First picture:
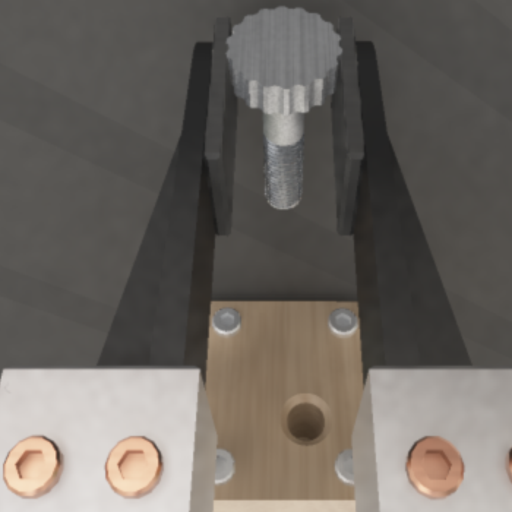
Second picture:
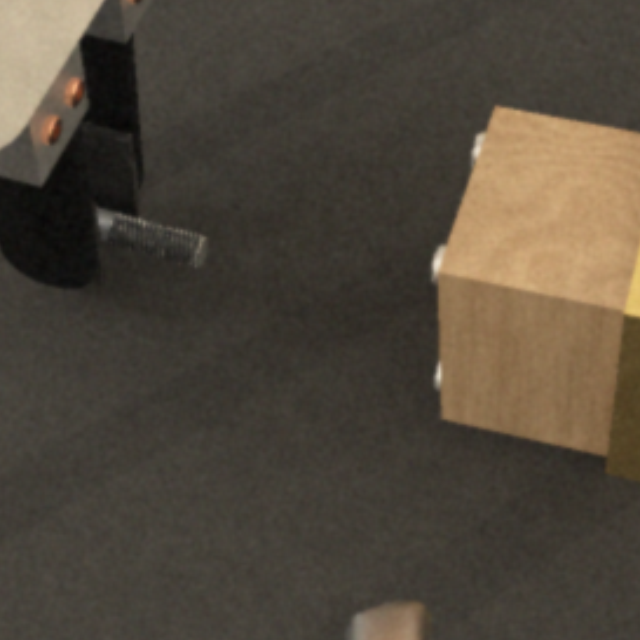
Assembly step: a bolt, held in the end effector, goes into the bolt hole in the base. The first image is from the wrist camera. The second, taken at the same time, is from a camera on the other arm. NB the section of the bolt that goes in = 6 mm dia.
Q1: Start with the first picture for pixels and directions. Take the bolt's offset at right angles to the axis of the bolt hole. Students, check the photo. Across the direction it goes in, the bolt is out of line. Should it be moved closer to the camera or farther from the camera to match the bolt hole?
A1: Closer

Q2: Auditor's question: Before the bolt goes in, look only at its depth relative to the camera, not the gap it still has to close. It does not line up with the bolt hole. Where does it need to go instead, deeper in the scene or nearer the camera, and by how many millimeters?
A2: Nearer the camera, 16.7 mm

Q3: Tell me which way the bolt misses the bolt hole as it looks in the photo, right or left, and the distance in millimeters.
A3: Left, 5.6 millimeters

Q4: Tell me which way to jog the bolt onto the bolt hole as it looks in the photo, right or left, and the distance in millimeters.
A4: Right, 5.6 millimeters

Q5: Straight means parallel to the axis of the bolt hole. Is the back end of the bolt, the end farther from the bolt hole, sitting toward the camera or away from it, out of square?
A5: Toward the camera
